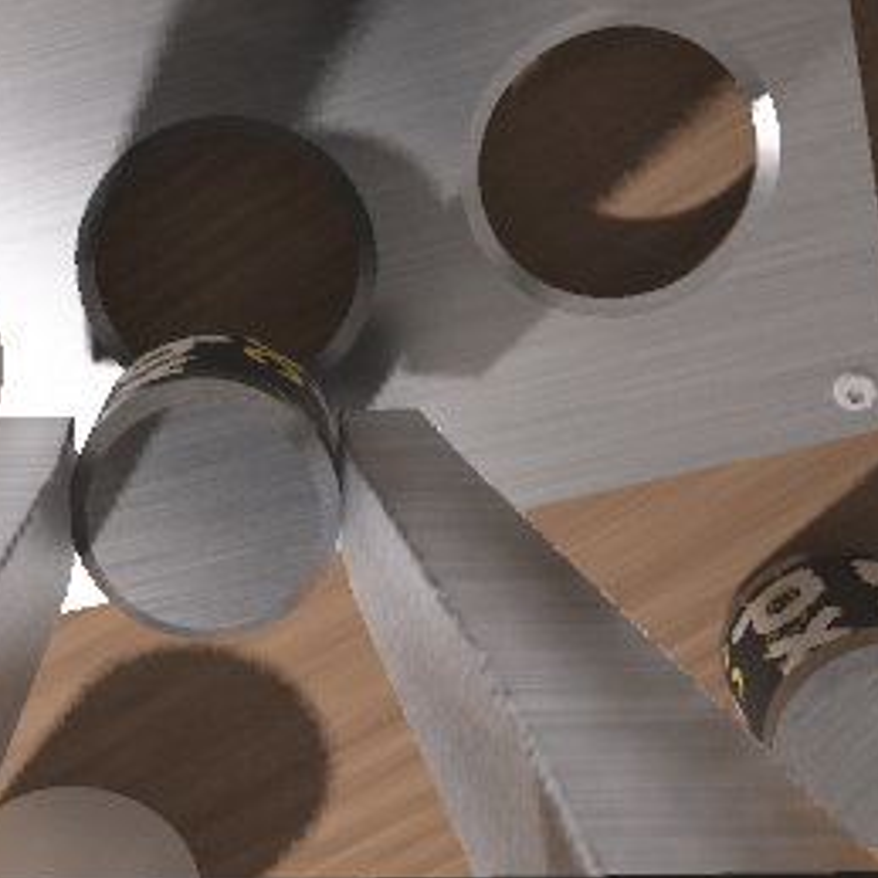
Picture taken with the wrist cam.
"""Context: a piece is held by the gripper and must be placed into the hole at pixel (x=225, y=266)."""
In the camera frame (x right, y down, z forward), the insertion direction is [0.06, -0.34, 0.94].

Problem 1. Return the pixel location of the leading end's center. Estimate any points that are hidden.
(216, 442)

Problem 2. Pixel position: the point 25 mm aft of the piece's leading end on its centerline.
(204, 507)

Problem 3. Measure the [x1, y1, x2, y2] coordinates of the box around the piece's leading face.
[117, 344, 316, 537]

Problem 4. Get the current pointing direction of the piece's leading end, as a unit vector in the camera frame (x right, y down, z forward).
[0.06, -0.23, 0.97]

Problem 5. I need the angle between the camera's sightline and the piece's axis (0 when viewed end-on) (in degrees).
15 degrees

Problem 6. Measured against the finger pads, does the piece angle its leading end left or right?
right

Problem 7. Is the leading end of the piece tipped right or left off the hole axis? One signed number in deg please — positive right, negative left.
1

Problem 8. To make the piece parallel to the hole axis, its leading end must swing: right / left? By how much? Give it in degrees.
left, 1 degree

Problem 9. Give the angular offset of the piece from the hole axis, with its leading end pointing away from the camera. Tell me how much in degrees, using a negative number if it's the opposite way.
6

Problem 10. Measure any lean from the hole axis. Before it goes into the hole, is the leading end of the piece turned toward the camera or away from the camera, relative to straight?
away

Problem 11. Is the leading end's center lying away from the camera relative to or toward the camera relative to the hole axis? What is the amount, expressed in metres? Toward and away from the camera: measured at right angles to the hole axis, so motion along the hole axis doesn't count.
away, 0.0192 m

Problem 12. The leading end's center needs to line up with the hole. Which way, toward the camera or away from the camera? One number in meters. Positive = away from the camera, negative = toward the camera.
-0.0192
